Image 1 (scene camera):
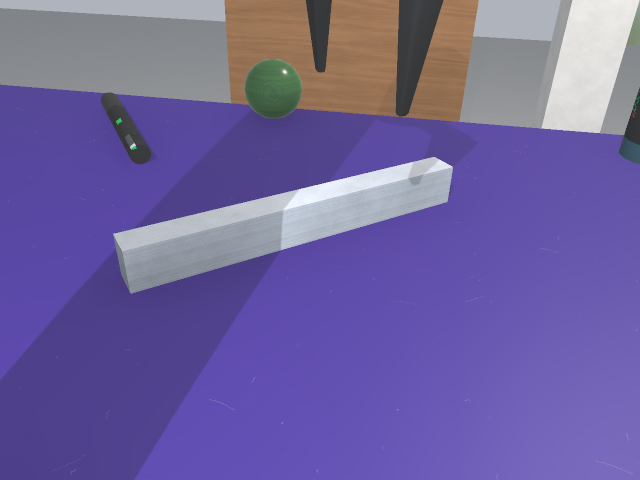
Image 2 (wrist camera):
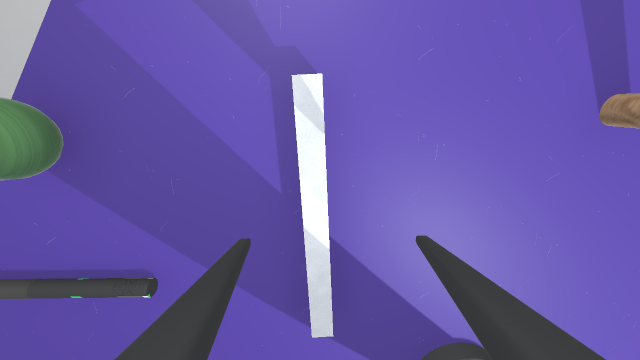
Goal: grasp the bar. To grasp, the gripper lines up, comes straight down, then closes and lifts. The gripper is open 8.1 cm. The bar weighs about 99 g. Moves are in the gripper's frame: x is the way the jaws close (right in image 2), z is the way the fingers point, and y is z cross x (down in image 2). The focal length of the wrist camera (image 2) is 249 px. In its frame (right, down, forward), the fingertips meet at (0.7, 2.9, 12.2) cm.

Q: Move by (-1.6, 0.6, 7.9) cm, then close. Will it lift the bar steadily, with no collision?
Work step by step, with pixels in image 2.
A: Open fingertips: (254, 194) and (356, 193)
Their height above the table: 1.0 cm
Way in: clear.
The fingers overlap it by 1.6 cm from their tips.
Width at the pads: 1.9 cm
Once gripped, the pads press on it about 5° from head-on.
Weight: about 99 g
Center of mass: (315, 220), 2.2 cm horizontally from the middle of where it's gripped
The pads can hold that.
Answer: Yes
